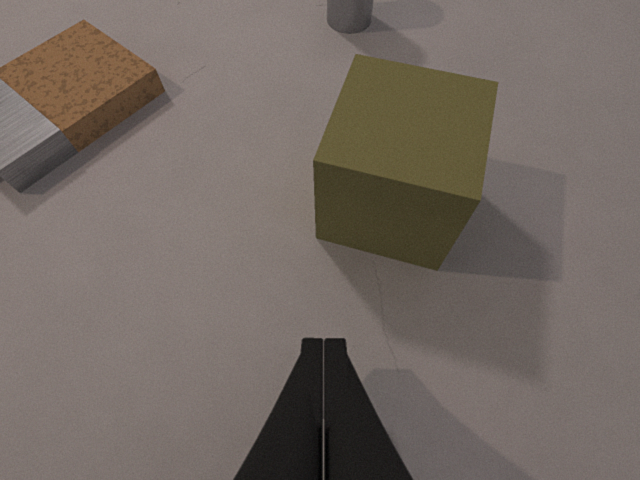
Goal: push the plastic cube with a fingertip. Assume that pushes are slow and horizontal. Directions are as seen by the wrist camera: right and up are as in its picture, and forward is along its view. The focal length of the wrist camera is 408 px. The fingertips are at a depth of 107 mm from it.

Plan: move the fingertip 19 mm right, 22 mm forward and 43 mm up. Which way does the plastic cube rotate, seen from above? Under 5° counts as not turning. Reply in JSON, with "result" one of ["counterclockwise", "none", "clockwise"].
{"result": "none"}

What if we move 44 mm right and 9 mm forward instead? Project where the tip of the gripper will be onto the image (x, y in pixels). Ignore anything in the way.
(476, 357)
